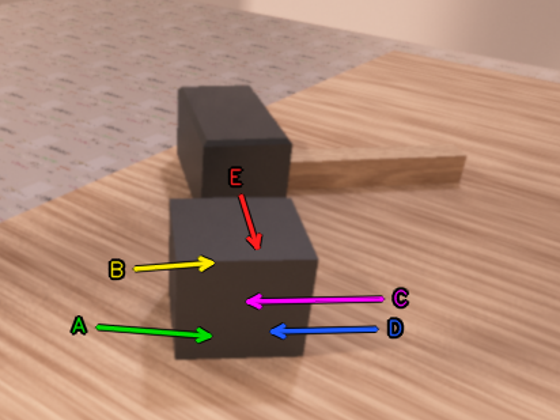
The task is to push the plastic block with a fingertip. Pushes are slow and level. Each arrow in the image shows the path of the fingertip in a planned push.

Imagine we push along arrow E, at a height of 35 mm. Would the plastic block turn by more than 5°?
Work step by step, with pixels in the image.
The push goes from [241, 196] to [257, 247].
In the image, it goes mostly down.
The center of mass is at [234, 276]. Projected to the push's height, it's at [235, 264].
The push's line passes right of the center of mass.
Pushing down, right of the center of mass, turns it clockwise.
Answer: Yes.
